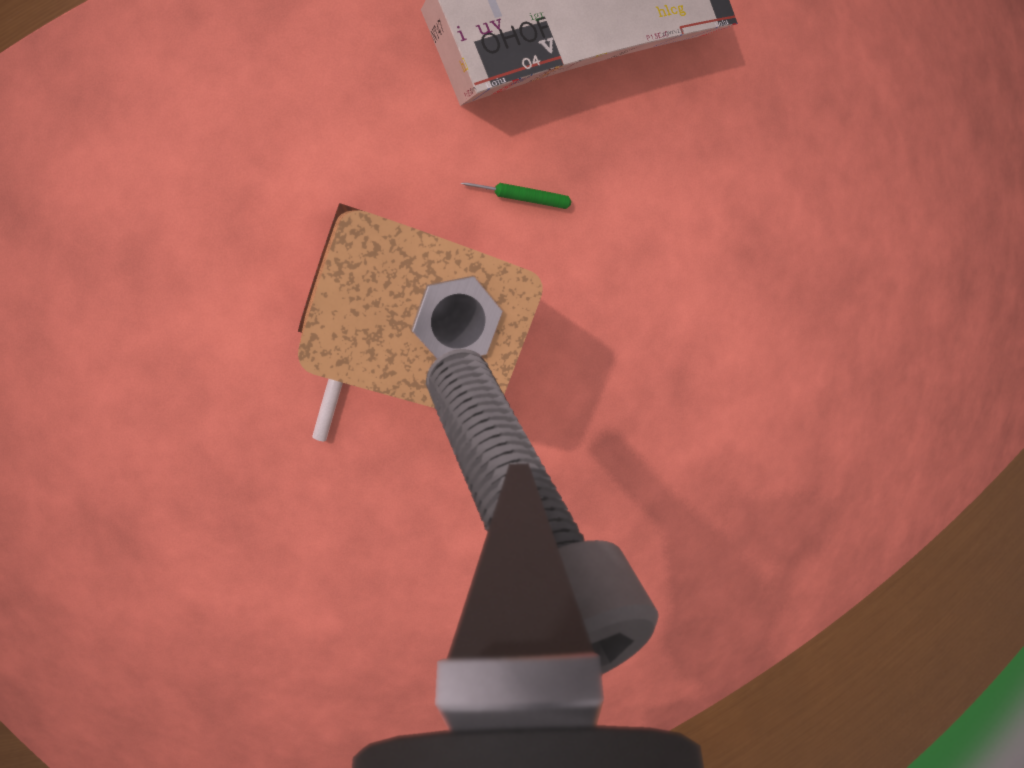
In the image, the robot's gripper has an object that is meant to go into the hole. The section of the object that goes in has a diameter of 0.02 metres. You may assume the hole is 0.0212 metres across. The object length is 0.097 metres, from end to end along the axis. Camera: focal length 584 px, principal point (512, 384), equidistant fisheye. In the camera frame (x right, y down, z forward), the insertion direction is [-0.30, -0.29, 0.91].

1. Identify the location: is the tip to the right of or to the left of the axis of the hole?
left
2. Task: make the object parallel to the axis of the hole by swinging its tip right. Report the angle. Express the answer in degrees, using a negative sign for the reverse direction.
3.8
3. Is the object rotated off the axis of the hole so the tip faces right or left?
left
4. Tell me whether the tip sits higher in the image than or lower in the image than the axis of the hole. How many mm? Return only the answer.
7.2 mm lower
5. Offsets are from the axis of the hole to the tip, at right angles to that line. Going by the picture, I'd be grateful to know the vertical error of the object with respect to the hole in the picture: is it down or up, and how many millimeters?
Down, 7.2 mm
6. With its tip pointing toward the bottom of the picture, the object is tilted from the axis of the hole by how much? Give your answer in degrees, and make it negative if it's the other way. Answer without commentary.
-20.4
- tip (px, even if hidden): (456, 374)
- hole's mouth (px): (458, 321)
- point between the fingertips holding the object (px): (521, 514)
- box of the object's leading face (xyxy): [427, 349, 484, 397]
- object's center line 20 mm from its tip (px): (476, 416)
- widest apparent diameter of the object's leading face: 59 px
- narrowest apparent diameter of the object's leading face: 45 px
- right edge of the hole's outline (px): (485, 319)
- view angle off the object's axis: 40.0°
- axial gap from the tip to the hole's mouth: 45.0 mm
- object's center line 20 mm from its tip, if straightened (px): (472, 394)
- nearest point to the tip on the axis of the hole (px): (490, 348)
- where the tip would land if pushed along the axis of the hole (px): (430, 342)
